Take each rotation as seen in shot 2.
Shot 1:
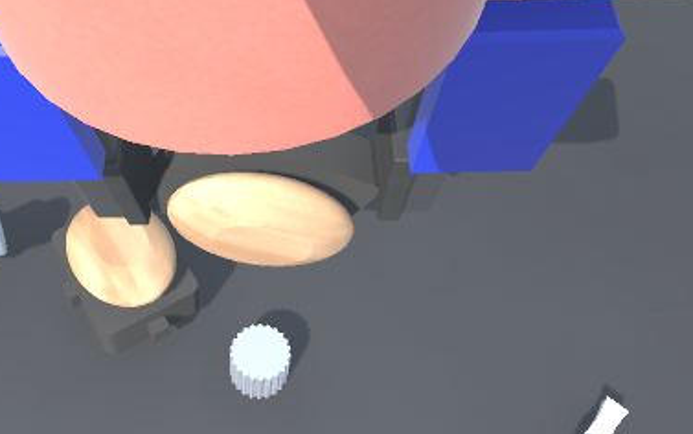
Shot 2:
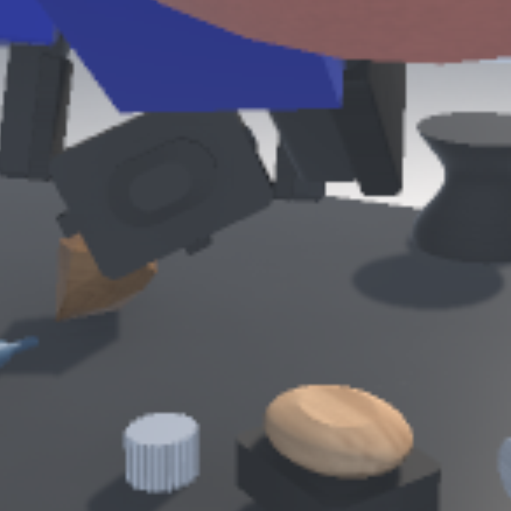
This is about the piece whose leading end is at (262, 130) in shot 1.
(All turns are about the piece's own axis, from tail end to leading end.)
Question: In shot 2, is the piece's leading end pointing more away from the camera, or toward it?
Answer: Toward
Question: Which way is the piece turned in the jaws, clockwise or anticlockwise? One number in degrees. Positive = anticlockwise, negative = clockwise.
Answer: 31
